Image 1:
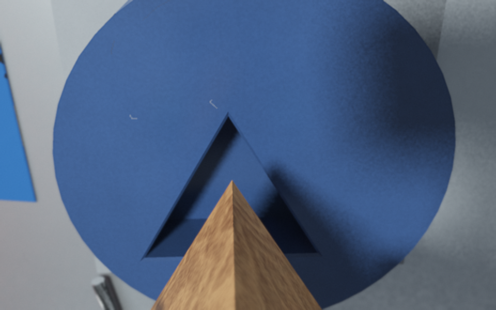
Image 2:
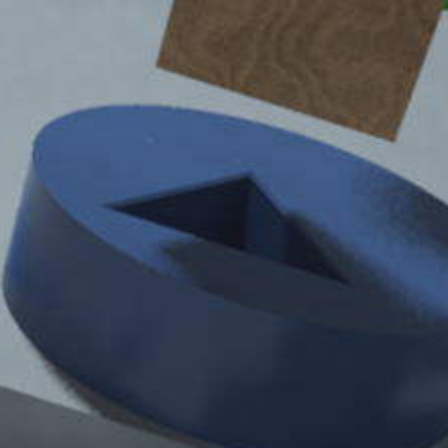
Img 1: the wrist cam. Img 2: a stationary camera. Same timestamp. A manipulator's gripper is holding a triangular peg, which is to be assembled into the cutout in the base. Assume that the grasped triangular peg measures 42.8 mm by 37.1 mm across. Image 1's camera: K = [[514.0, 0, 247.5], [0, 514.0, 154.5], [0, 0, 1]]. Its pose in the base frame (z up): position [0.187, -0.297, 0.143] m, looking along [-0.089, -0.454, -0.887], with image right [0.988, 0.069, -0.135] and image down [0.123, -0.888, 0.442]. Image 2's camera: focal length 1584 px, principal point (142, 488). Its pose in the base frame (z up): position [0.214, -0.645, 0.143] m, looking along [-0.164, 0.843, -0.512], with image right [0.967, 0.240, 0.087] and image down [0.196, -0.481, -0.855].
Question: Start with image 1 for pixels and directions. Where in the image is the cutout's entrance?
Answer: (230, 214)
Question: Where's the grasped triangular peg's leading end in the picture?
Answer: (234, 285)
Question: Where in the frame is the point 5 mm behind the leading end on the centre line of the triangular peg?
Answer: (234, 303)
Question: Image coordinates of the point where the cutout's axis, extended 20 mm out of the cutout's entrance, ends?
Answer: (231, 265)
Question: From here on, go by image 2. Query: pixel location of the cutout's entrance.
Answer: (235, 219)
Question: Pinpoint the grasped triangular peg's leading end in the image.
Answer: (281, 85)
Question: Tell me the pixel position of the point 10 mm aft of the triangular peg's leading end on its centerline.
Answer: (298, 30)
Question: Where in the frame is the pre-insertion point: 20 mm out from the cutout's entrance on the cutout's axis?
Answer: (267, 118)
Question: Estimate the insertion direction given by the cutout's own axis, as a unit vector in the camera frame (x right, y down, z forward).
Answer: [-0.25, 0.81, 0.52]
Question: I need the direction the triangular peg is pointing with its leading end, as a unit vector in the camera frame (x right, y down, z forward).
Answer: [-0.25, 0.82, 0.52]
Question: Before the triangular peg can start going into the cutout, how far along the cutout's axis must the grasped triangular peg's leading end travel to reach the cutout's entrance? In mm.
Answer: 26 mm
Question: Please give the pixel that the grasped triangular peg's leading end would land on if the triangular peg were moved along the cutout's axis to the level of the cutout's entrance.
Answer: (238, 220)
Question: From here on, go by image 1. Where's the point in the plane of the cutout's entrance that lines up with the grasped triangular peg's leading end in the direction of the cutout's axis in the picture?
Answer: (232, 214)
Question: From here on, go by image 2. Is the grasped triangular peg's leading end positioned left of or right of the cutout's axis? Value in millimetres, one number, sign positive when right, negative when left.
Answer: 1
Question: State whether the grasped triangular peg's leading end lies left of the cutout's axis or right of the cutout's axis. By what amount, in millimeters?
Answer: Right, 1 mm
